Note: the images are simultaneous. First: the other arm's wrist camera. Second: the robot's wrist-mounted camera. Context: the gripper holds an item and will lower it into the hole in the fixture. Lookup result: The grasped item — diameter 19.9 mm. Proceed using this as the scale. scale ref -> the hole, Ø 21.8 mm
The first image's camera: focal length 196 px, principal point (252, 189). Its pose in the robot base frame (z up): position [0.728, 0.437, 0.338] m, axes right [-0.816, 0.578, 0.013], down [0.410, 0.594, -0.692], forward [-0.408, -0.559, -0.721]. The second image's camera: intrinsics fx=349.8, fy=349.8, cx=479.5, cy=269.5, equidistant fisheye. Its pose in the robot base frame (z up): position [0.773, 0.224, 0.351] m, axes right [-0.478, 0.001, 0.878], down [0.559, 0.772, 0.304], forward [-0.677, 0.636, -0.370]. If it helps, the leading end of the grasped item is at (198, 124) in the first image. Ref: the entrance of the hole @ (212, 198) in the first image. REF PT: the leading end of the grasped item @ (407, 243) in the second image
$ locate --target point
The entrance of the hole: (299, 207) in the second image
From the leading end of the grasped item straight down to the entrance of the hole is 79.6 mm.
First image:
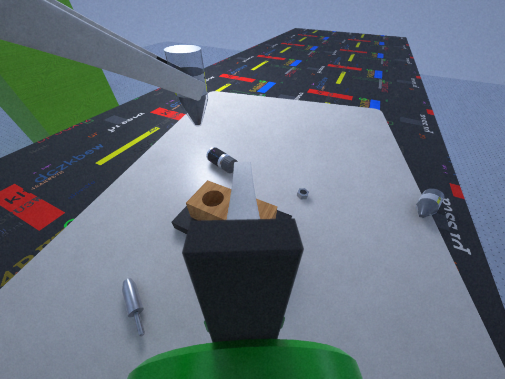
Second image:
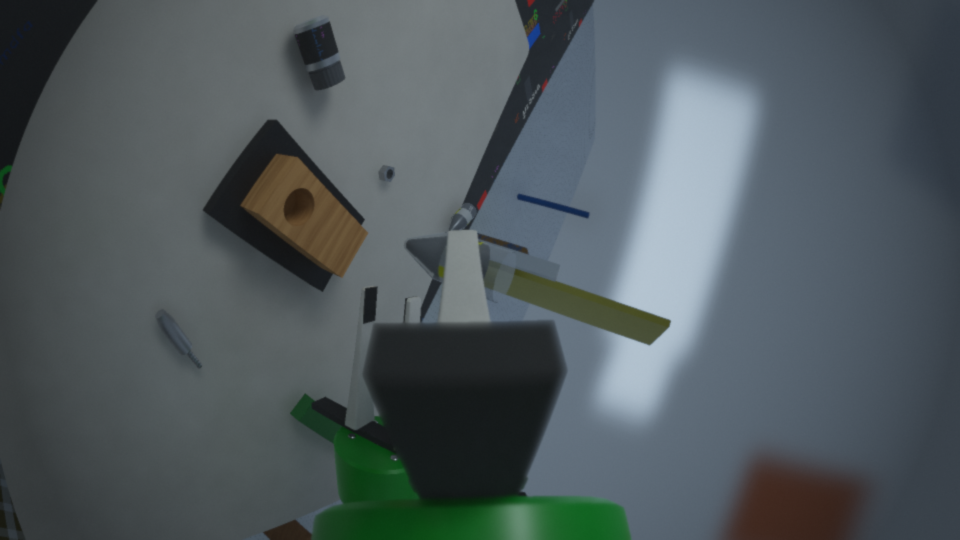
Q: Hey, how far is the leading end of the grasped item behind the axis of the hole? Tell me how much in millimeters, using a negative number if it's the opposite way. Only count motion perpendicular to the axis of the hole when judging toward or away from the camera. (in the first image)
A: 0
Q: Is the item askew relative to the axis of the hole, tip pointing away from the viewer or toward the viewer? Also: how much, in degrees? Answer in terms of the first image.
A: 0°
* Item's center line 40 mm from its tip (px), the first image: (185, 60)
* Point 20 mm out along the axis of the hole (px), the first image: (210, 184)
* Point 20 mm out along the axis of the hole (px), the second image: (320, 214)
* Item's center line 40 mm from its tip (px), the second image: (491, 273)
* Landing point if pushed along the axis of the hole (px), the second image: (299, 206)
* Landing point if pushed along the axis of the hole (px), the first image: (212, 197)
